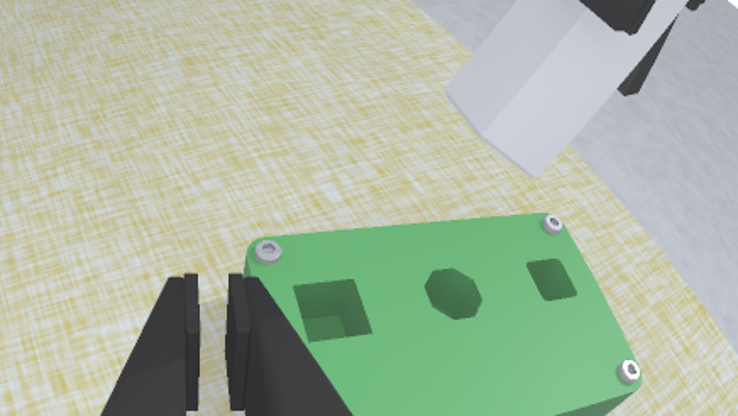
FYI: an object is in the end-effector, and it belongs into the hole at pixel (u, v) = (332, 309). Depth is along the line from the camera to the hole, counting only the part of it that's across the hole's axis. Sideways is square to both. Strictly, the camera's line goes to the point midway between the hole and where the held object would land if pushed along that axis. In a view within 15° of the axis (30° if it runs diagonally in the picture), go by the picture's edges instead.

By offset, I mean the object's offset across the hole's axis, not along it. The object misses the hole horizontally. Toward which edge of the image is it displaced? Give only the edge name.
right
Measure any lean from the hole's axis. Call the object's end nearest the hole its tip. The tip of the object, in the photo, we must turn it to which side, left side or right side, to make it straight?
right
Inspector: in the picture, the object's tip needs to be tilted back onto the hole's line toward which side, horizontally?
Right
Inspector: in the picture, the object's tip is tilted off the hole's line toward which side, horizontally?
Left
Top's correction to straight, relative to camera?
25° toward the camera.
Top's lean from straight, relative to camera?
25° away from the camera.
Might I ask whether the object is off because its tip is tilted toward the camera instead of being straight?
Yes
